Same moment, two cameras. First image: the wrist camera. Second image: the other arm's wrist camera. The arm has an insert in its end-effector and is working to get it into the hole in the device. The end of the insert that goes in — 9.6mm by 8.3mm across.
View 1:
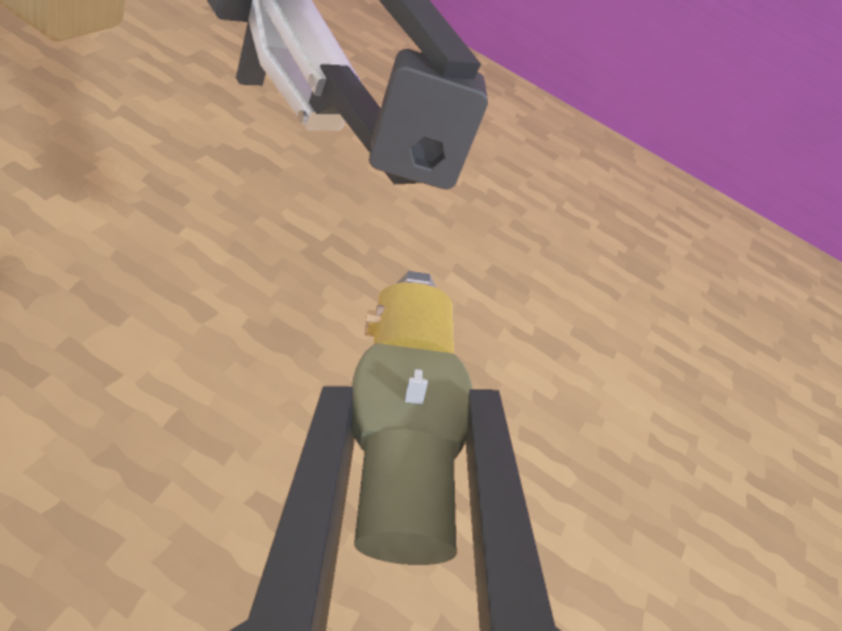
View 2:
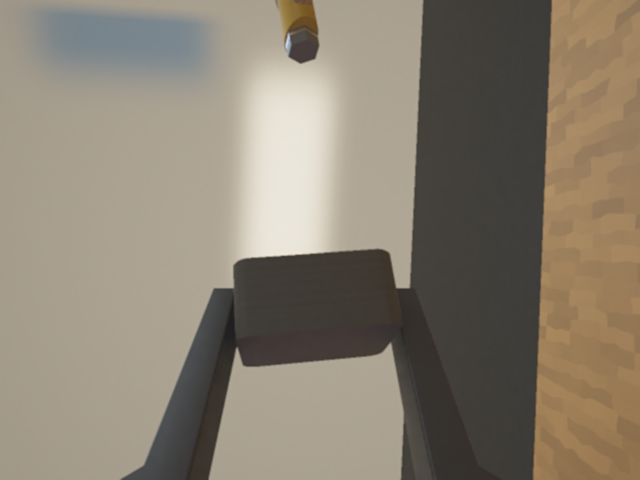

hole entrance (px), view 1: (427, 154)
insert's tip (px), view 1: (416, 287)
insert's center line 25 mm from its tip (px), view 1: (413, 363)
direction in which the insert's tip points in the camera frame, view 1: [0.02, -0.61, 0.79]
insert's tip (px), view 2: (303, 52)
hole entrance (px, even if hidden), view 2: (335, 278)
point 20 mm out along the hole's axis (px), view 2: (325, 203)
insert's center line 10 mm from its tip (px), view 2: (299, 26)
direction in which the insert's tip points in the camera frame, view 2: [0.15, 0.90, -0.40]
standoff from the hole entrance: 67.5 mm
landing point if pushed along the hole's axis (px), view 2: (332, 275)
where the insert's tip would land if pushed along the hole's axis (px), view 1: (420, 148)
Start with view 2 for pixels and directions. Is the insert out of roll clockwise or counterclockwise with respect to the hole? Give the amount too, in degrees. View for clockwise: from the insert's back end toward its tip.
8.9° counterclockwise
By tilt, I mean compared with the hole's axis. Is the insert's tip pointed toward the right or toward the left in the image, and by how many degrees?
Toward the right, 2.1°
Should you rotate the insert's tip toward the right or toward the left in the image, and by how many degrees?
Toward the left, 2.1°
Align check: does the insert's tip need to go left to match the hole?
no
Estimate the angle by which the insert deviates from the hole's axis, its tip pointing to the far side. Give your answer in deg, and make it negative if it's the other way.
1.1
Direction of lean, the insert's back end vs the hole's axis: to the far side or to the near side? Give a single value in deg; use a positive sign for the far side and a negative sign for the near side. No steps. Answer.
-1.1
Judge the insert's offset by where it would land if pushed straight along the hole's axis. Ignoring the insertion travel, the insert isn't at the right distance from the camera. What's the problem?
It's too close to the camera.
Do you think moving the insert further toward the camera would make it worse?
Yes
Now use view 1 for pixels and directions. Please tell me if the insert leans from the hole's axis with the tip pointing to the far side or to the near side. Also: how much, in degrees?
2.4° to the far side
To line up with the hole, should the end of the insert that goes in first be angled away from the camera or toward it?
toward
